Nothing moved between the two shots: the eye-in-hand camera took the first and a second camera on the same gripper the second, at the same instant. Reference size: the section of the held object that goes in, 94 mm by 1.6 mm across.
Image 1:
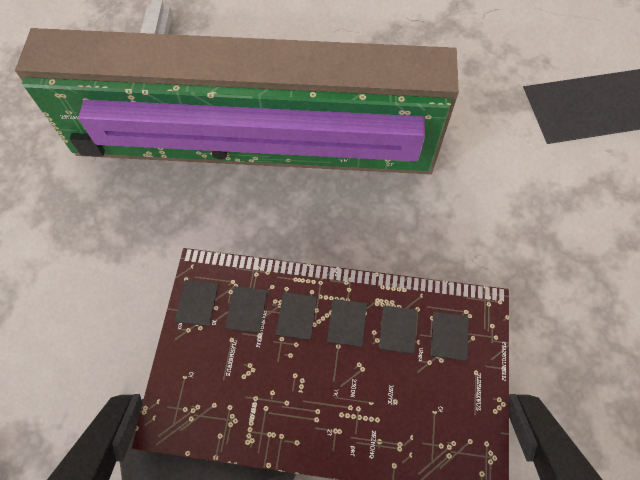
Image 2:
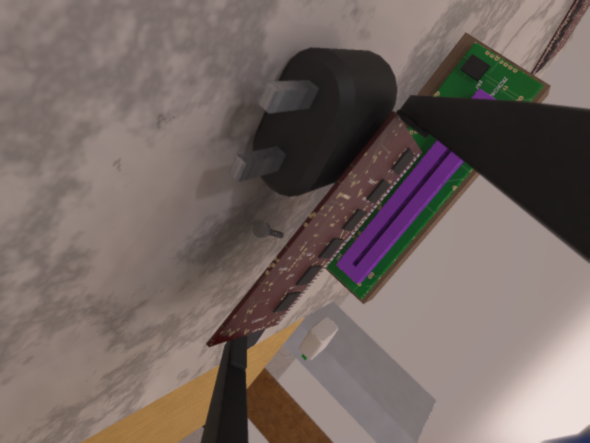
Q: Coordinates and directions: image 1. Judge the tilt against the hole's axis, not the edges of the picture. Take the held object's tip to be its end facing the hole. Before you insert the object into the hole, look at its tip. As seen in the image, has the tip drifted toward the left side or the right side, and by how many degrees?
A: The right side, 4 degrees
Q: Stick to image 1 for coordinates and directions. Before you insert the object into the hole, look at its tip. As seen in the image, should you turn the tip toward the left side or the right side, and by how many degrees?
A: The left side, 4 degrees
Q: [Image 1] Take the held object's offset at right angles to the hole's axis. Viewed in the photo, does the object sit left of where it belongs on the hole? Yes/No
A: No
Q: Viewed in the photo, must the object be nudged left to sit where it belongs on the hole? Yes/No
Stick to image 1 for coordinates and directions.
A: Yes
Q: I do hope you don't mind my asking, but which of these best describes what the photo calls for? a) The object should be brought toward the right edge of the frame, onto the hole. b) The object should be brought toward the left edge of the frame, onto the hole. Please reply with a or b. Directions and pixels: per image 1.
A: b
